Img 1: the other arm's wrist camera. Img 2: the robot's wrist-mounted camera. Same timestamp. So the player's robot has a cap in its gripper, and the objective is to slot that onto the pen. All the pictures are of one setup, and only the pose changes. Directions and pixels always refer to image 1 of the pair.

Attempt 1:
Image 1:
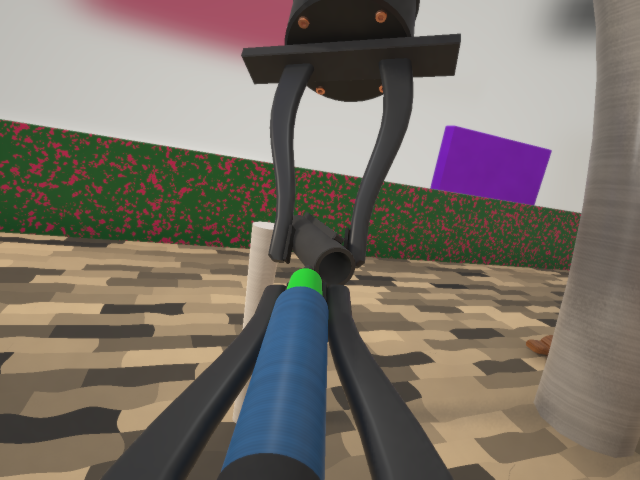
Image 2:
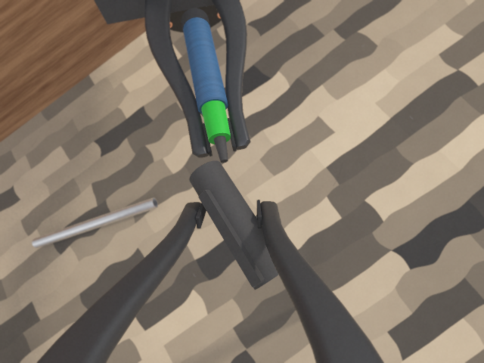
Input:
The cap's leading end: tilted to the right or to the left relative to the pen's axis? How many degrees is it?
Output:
20° right
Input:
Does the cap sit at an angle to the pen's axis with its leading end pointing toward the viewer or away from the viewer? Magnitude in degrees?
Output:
2° toward
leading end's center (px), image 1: (335, 268)
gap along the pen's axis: 2.6 mm

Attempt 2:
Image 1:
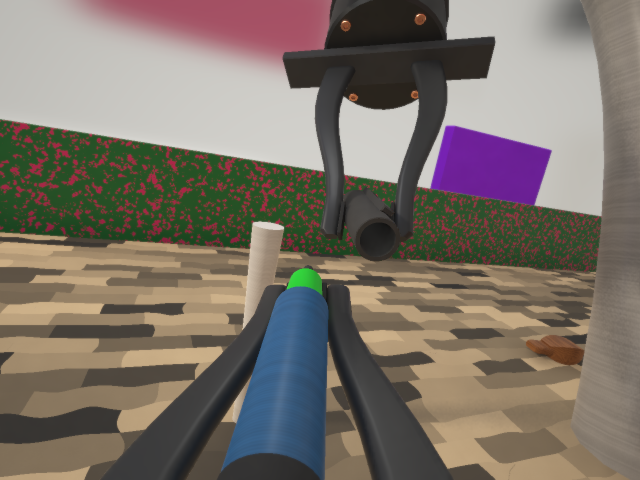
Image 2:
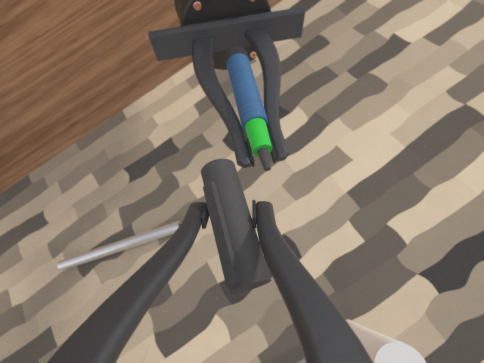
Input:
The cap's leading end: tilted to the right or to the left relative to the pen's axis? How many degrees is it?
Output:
5° right
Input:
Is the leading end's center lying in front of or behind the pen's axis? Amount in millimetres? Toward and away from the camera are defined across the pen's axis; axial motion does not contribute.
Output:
8.1 mm in front
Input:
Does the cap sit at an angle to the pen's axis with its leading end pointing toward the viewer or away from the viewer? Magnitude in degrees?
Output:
1° away
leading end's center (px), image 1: (377, 240)
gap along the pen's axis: 0.7 mm

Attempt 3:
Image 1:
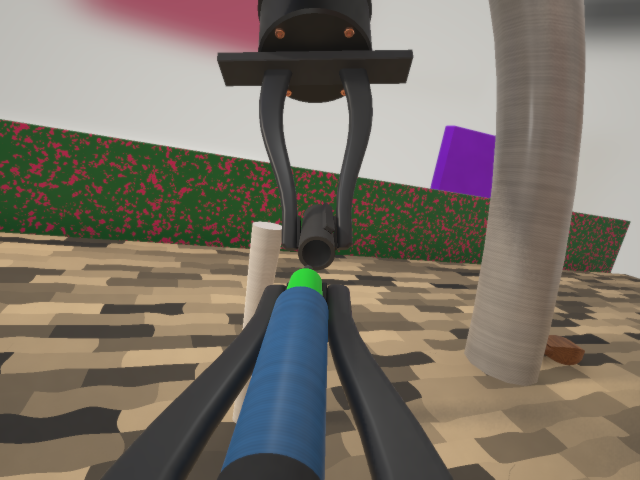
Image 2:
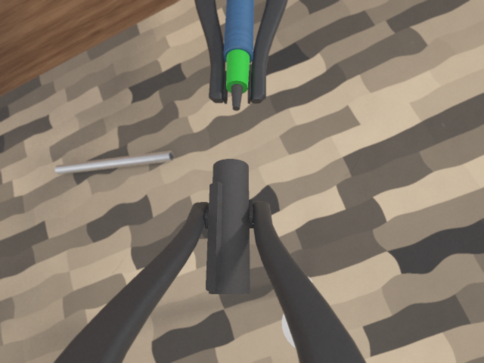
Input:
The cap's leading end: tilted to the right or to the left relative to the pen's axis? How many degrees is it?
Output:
2° right
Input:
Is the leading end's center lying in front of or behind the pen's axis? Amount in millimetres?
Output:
3.2 mm behind
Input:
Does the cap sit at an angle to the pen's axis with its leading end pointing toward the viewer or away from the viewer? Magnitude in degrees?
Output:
2° away
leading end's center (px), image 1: (316, 253)
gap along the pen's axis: 25.2 mm

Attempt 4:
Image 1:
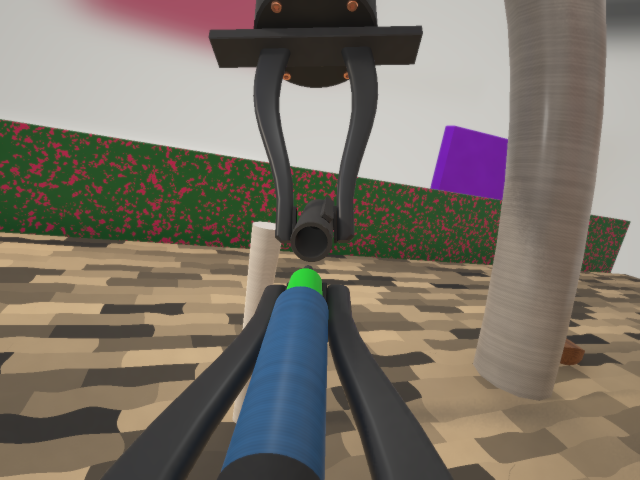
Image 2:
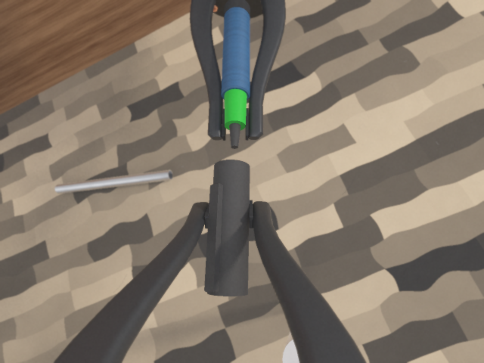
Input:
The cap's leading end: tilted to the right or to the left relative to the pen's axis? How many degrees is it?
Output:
1° left
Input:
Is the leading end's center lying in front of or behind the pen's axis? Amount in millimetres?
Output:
5.8 mm in front
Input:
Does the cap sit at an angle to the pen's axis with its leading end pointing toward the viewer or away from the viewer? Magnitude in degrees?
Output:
2° toward
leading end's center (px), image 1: (311, 242)
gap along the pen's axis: 11.1 mm
